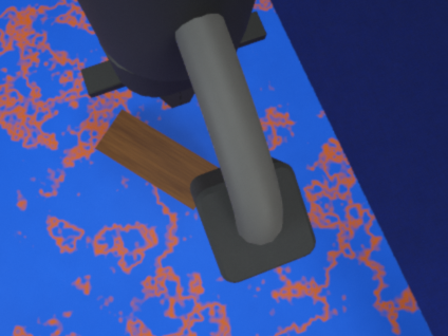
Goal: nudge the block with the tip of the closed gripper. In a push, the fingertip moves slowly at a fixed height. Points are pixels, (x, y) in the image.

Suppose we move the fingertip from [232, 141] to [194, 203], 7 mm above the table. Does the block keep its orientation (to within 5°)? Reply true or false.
false
